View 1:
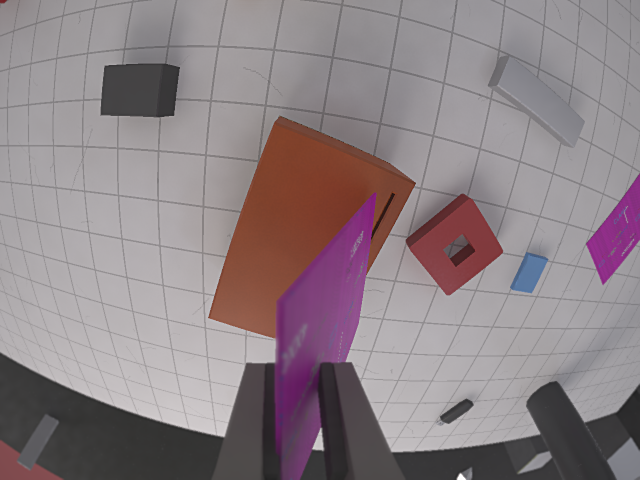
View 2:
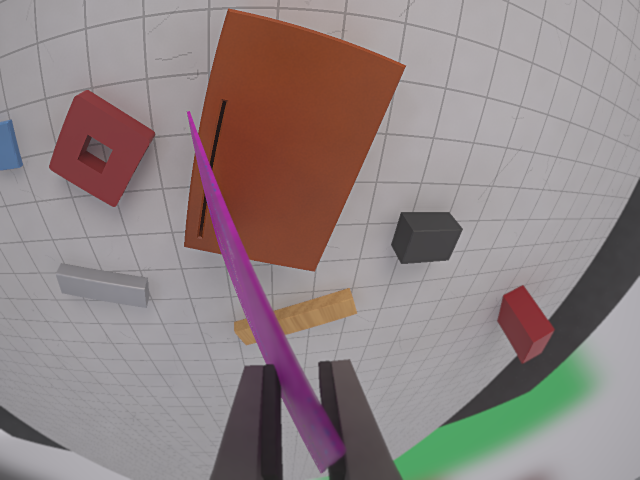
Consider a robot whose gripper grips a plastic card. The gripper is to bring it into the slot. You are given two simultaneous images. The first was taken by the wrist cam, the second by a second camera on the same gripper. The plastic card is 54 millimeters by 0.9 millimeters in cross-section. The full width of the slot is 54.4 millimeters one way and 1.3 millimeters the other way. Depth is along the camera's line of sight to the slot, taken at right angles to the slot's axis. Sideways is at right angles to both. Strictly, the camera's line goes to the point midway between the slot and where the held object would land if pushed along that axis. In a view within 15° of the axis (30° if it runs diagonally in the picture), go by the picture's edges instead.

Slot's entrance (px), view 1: x=362, y=254
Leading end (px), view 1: x=366, y=263
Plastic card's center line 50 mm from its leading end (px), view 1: x=336, y=334
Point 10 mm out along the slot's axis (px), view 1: x=367, y=266
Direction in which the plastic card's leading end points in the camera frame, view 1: [0.28, -0.27, 0.92]
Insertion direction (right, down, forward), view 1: [-0.07, -0.43, 0.90]
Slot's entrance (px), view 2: x=208, y=177
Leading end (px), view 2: x=204, y=187
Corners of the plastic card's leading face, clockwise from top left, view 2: x=187, y=115, x=190, y=115, x=220, y=242, x=217, y=242
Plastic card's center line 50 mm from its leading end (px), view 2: x=251, y=311
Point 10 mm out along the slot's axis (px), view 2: x=203, y=191
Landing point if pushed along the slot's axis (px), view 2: x=208, y=177
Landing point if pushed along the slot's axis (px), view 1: x=362, y=254
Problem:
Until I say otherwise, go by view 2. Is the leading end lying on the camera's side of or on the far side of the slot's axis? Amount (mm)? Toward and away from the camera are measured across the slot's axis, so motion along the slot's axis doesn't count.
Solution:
Far side, 0.1 mm
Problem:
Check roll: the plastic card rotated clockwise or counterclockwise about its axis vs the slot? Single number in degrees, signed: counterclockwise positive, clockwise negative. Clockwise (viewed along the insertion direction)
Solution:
20
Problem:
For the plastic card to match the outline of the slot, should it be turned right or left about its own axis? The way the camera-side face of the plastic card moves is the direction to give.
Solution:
Right
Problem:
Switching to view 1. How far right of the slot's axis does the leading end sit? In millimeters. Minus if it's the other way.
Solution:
0.1
